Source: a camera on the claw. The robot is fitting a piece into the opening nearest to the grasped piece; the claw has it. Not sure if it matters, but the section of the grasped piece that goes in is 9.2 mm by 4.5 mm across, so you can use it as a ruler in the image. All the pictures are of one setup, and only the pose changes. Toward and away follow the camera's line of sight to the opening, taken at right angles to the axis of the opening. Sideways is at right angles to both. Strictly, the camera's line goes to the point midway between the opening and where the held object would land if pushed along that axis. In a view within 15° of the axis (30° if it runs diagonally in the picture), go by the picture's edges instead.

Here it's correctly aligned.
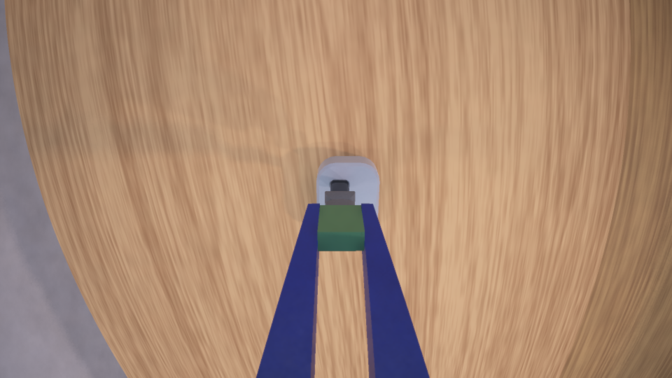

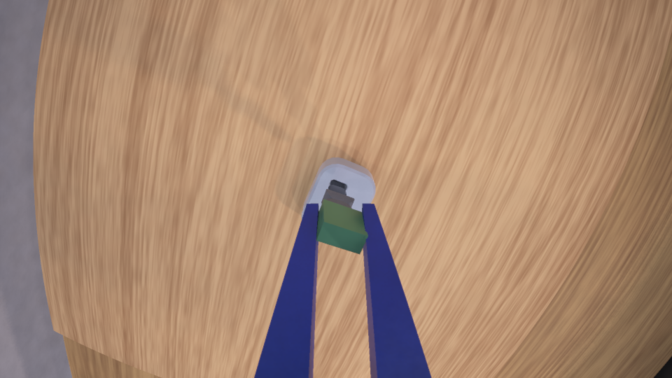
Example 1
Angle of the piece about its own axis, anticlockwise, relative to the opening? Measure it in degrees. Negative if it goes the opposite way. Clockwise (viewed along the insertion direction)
3
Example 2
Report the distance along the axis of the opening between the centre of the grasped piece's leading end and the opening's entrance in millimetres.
8.3 mm

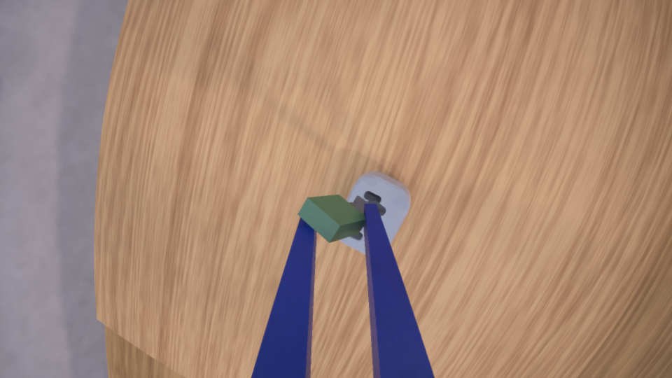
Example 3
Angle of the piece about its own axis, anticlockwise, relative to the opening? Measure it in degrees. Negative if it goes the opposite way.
-6
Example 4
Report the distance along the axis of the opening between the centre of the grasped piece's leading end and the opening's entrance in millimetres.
10.8 mm
